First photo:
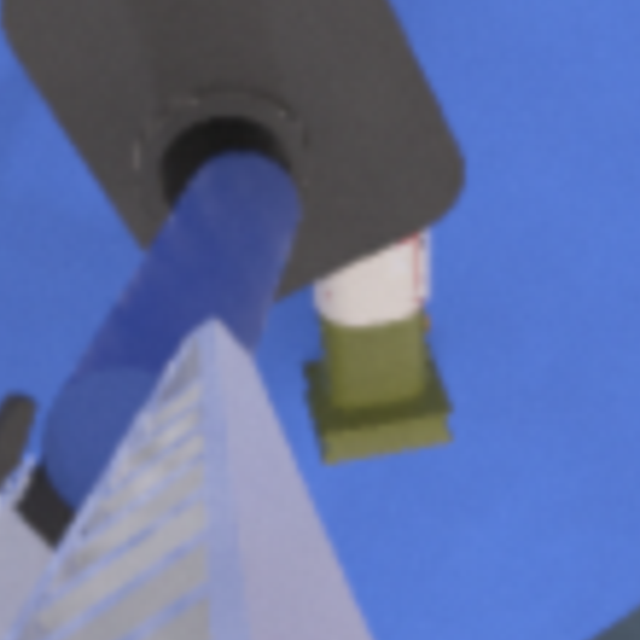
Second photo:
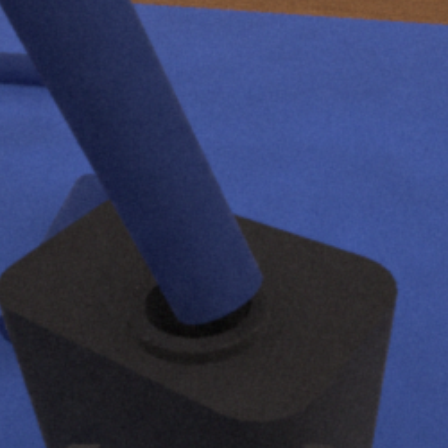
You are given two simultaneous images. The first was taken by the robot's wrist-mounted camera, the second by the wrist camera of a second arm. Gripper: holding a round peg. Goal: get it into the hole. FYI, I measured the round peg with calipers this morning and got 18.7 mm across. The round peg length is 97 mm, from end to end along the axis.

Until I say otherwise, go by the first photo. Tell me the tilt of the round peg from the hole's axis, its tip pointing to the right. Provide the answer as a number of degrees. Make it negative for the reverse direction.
+11

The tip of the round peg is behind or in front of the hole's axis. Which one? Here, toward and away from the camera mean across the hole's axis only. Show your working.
The first photo: tip at (242, 208), hole at (223, 172)
The second photo: tip at (218, 295), hole at (197, 302)
Let g be the gap along the axis, d the offset away from the first photo's camera, and s the offset to the right in the first photo
s ≈ 1.6 mm
In the first photo it looks 6.4 mm out along the axis: 0.56 g + 0.83 d = 6.4
In the second photo it looks 1.2 mm out along the axis: 0.78 g - 0.5 d + 0.37 s = 1.2
Solving: g = 4.0 mm, d = 5.0 mm
Final answer: Behind

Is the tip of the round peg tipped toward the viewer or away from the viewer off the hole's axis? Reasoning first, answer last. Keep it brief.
Tip at (242, 208)
50 mm back along its center line: (196, 306)
If it were straight, that would be at (294, 414)
The difference has a component of 105.1 px toward the viewer
At about 5.59 px/mm, that's 105.1 / 5.59 = 18.8 mm
Its tail end leans asin(18.8 / 50) = 22° that way, so its tip points away from the viewer
Final answer: Away
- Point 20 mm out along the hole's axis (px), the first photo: (240, 244)
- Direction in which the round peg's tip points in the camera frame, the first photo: [0.00, -0.17, 0.99]
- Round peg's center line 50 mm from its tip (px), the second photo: (88, 46)
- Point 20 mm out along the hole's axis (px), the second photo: (190, 217)
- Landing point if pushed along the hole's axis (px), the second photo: (219, 310)
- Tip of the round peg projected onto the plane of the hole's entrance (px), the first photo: (238, 195)

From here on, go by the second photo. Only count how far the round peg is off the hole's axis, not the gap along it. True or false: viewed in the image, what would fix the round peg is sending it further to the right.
False

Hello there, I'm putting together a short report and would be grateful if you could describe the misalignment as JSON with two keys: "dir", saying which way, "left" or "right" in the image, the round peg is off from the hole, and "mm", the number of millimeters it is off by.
{"dir": "right", "mm": 4.3}
